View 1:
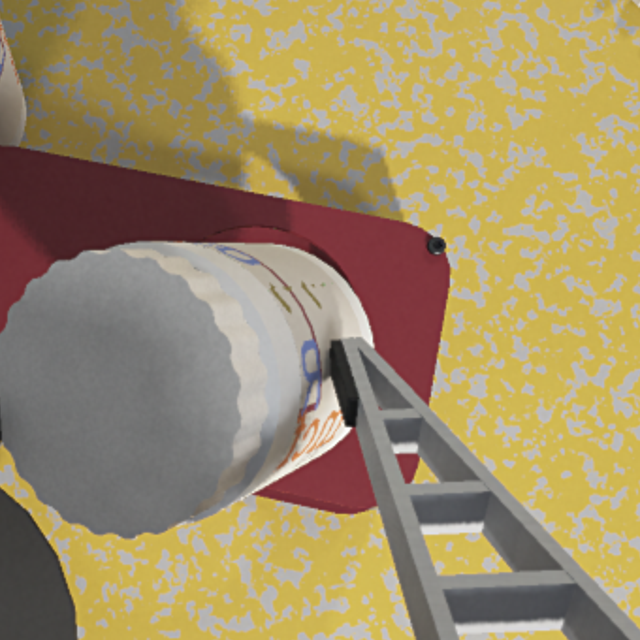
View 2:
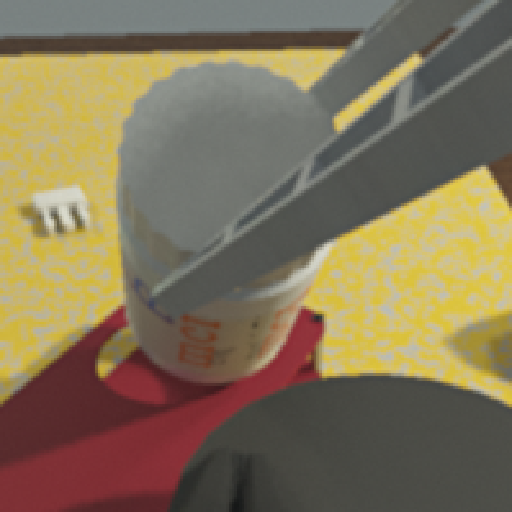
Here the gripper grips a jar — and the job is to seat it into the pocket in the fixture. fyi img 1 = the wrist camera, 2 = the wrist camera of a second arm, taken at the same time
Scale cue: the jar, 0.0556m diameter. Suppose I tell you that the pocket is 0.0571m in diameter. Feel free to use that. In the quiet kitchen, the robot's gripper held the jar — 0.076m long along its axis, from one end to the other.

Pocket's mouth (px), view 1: [255, 322]
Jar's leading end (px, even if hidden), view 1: [266, 356]
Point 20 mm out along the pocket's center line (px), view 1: [262, 302]
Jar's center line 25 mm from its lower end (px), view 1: [224, 366]
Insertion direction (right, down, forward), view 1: [0.05, 0.20, 0.98]
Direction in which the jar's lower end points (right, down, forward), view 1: [0.50, -0.13, 0.86]
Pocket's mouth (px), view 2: [174, 352]
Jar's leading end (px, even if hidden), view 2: [208, 307]
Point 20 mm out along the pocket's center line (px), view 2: [168, 305]
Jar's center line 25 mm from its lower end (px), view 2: [215, 271]
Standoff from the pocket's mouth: 21.1 mm
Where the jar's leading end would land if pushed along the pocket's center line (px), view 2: [212, 357]
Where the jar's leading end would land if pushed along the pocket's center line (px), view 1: [259, 374]
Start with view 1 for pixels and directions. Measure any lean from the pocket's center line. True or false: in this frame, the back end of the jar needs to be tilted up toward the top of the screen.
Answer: True
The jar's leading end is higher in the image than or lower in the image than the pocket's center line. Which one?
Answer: Lower
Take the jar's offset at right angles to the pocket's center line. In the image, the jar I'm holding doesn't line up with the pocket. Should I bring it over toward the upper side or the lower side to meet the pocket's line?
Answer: upper
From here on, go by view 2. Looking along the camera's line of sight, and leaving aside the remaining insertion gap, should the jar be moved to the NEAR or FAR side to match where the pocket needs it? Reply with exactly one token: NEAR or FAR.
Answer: FAR
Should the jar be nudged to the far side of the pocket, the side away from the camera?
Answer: Yes
